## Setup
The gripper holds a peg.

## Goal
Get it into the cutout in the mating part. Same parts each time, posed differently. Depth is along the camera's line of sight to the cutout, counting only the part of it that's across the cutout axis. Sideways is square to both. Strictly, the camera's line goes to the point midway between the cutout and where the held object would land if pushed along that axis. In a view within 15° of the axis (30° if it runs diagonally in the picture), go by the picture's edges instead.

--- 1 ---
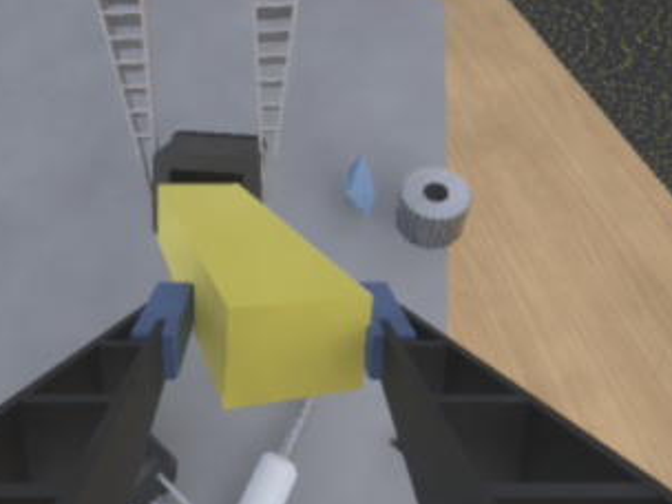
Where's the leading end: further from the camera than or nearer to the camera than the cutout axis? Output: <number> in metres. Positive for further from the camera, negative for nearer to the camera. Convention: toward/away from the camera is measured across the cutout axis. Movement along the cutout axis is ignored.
0.000

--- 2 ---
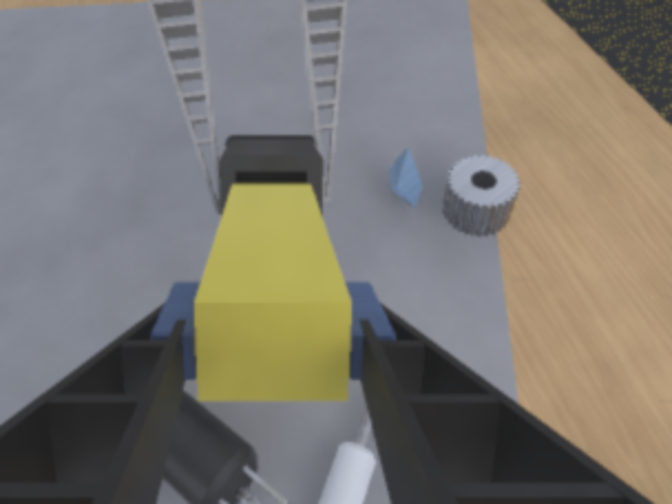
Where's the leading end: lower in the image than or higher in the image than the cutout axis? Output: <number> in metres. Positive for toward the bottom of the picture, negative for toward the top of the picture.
0.000

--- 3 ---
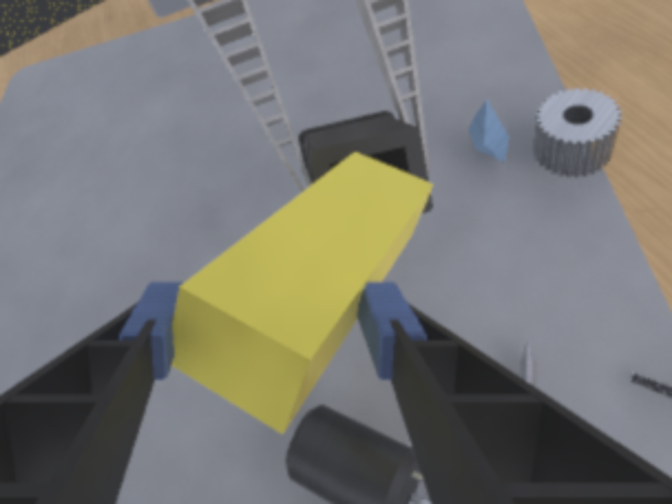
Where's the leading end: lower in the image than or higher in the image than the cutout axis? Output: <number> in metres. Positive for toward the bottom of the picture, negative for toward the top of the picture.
0.000

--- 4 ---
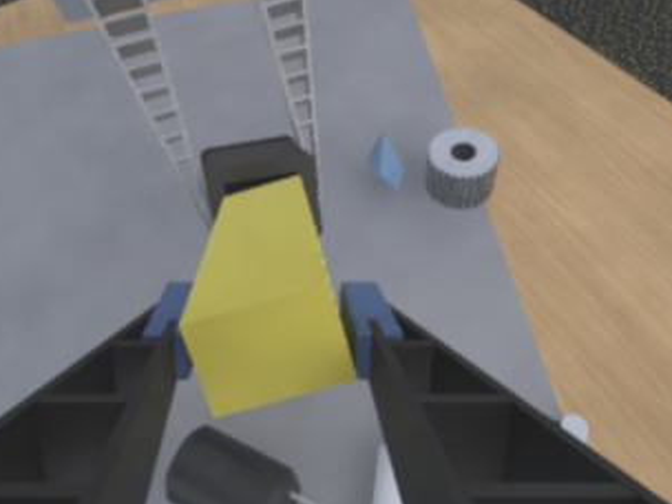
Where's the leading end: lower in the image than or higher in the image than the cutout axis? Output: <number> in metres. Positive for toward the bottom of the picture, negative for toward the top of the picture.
0.000

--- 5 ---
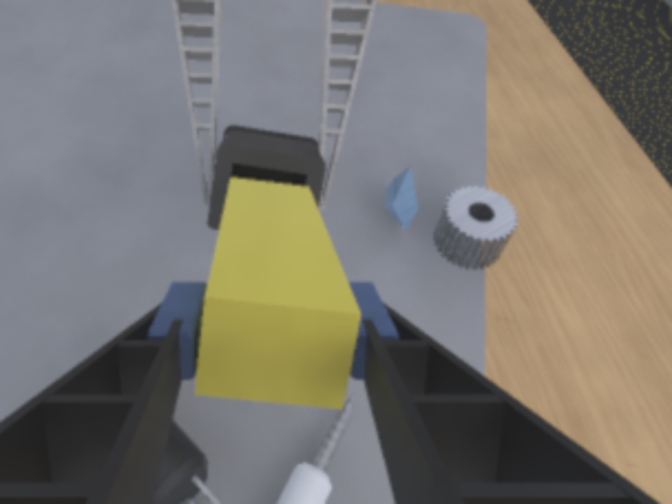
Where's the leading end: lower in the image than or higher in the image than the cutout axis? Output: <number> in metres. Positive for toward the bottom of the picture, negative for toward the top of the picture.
0.002
